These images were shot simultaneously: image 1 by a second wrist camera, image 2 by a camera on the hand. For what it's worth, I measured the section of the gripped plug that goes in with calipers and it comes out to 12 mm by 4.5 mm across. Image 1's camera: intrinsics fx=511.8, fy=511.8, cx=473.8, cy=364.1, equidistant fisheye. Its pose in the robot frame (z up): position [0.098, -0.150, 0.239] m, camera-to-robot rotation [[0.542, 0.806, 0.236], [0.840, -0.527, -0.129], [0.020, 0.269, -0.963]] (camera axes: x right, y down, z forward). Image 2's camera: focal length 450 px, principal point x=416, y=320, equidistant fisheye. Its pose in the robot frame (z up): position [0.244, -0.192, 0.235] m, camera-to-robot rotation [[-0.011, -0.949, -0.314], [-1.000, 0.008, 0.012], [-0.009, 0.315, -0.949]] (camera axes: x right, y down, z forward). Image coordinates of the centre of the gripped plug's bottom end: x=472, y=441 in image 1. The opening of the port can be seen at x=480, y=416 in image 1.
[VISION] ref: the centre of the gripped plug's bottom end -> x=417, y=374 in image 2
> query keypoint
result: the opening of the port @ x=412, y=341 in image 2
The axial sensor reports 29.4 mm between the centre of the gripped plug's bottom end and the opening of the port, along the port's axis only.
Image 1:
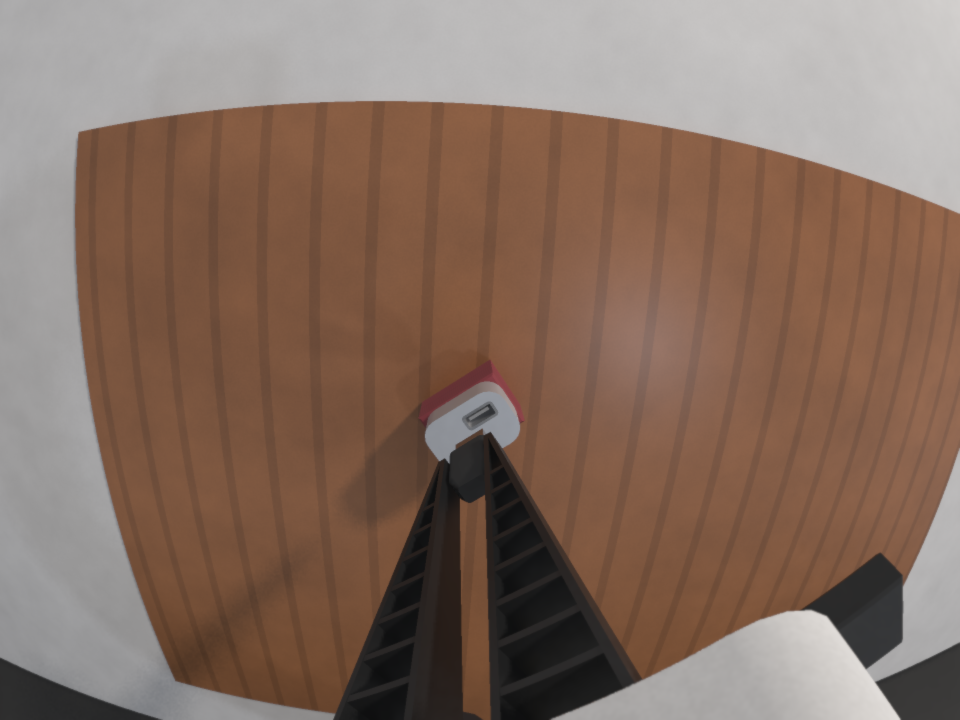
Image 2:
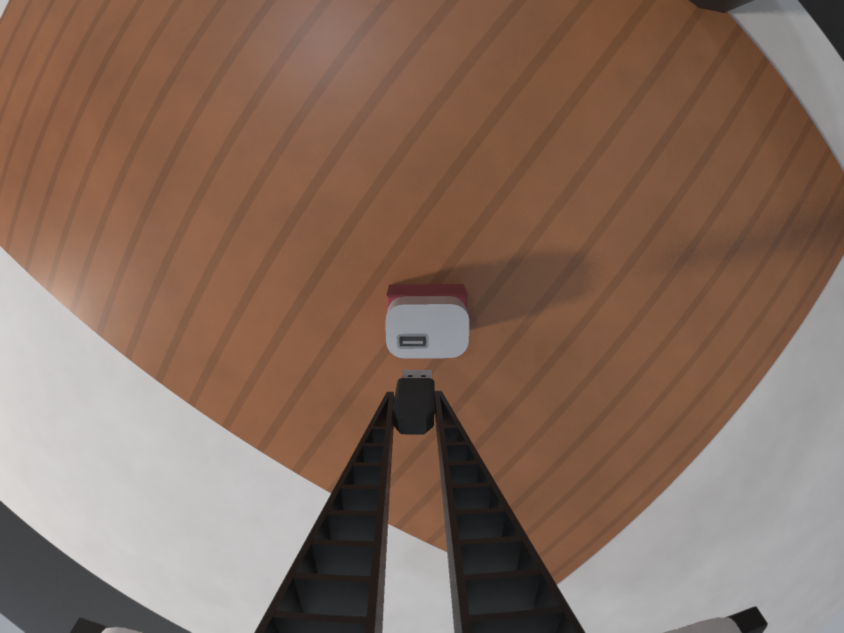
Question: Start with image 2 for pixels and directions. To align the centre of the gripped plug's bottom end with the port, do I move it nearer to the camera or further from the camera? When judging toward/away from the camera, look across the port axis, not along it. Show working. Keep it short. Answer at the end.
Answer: Image 2: tip at x=417, y=374, port at x=412, y=341
Image 1: tip at x=472, y=441, port at x=480, y=416
Let g be the gap along the axis, d the offset away from image 2's camera, and s the offset to the right in image 2
s ≈ 2.6 mm
In image 2 it looks 13.6 mm out along the axis: 0.36 g + 0.93 d - 0.02 s = 13.6
In image 1 it looks 9.0 mm out along the axis: 0.37 g - 0.84 d + 0.4 s = 9.0
Solving: g = 29.2 mm, d = 3.4 mm
=> Nearer
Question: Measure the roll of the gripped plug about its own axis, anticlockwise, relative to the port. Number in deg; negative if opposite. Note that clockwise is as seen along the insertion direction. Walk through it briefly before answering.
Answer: Across its tip, its midline runs from x=402, y=374 to x=432, y=374
Matched to the port, that would run from x=402, y=374 to x=432, y=374
So it's rolled about 0°
=> 0
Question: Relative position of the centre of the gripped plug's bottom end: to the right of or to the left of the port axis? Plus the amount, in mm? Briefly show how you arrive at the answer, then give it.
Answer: Tip at x=417, y=374, port at x=412, y=341
Gap along the axis ≈ 29.4 mm
Pushed straight in, it lands at x=417, y=348
Its miss has a component of 5.5 px to the right
Scale that way ≈ 2.12 px/mm
Offset = 5.5 / 2.12 = 2.6 mm
=> 2.6 mm right
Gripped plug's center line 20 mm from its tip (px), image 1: x=473, y=463
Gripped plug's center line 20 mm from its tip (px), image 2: x=415, y=398
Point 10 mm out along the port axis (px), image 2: x=412, y=349
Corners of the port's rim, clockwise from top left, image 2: x=399, y=336, x=426, y=336, x=426, y=346, x=399, y=346
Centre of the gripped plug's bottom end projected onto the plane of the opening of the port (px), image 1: x=470, y=412
